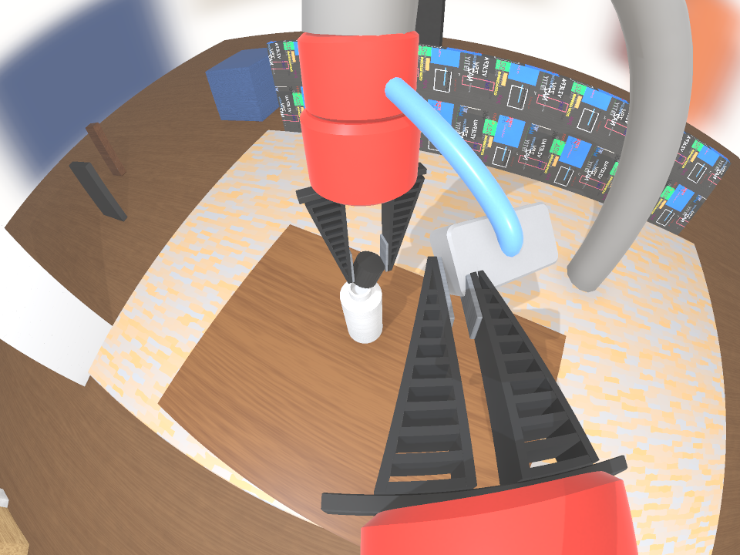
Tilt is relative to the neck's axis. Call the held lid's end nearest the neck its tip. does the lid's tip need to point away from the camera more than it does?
yes
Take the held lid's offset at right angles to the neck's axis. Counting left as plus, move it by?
4.7 mm
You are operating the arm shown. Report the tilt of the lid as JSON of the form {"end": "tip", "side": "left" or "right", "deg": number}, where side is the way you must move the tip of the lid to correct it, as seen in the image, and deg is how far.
{"end": "tip", "side": "right", "deg": 23.7}
